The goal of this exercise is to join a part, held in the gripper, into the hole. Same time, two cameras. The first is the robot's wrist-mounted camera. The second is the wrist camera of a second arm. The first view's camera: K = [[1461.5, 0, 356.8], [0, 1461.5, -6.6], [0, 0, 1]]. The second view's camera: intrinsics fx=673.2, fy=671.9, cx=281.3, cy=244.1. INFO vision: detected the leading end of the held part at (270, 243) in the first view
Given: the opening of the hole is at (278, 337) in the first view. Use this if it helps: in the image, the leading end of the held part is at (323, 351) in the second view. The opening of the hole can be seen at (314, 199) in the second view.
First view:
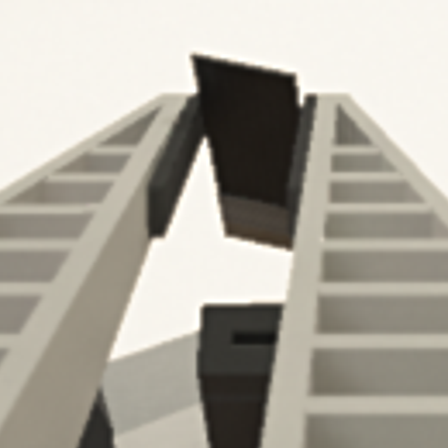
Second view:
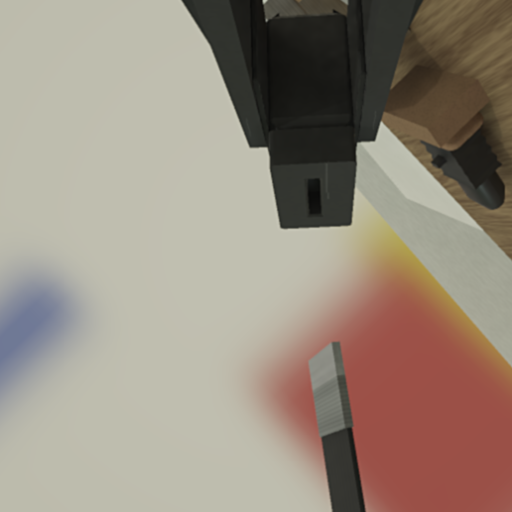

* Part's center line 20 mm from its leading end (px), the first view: (256, 153)
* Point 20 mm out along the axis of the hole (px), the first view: (271, 248)
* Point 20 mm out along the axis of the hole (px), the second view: (321, 341)
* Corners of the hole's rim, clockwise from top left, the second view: (306, 179), (320, 179), (321, 215), (309, 216)
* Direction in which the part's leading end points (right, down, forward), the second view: [-0.13, -0.93, 0.33]
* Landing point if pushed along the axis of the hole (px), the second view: (315, 199)
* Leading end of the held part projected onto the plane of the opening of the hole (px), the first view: (278, 338)

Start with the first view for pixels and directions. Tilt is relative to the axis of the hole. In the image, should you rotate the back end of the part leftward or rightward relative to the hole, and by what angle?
Rightward, 2°

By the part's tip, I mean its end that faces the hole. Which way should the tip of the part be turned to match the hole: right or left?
Left

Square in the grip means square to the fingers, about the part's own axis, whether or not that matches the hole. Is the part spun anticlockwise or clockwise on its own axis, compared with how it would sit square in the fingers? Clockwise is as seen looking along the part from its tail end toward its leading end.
Clockwise

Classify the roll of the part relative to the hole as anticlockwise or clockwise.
Clockwise

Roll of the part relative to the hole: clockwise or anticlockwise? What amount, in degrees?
16° clockwise

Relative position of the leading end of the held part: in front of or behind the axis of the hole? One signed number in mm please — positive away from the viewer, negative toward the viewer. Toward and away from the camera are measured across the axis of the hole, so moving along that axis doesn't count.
0

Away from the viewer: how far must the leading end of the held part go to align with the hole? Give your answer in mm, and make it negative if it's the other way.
0

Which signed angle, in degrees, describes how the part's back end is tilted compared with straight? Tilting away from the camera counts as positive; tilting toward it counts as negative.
-6°

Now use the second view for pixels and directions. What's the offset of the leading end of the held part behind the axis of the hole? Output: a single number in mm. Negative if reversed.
0
